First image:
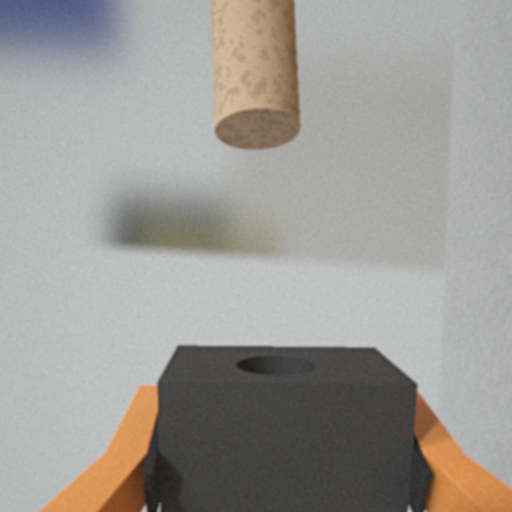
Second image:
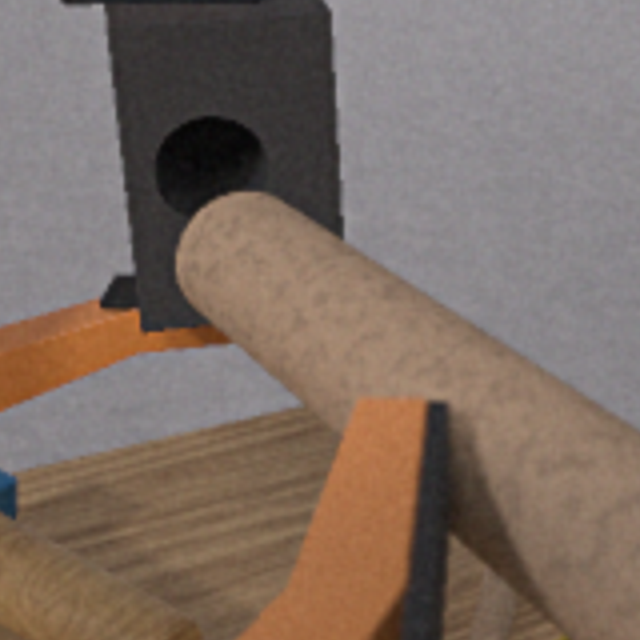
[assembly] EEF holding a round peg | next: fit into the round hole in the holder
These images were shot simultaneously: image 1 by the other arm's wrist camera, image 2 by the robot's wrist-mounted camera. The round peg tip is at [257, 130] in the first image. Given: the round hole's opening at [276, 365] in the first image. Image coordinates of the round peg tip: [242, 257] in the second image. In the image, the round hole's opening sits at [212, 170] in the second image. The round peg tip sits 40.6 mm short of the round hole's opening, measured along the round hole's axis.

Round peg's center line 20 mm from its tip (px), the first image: [253, 19]
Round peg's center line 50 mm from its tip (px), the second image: [482, 438]
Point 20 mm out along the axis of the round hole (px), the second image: [225, 224]
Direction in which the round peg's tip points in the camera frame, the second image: [-0.55, -0.28, 0.79]
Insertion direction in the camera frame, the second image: [-0.29, -0.36, 0.89]
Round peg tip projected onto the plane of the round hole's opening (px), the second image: [212, 140]
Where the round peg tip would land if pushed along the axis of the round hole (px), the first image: [254, 364]
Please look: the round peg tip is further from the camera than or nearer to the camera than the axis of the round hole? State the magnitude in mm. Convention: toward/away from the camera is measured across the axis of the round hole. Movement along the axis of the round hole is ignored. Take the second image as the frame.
Nearer, 4 mm
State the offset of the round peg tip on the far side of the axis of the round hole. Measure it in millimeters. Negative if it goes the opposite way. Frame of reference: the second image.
-4
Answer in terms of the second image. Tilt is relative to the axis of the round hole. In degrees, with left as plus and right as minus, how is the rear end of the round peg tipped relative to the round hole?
-16.8°
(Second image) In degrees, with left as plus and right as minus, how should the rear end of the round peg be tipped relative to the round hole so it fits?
+16.8°
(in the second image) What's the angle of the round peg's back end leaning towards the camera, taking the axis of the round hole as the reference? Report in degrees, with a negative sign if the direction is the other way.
0.2
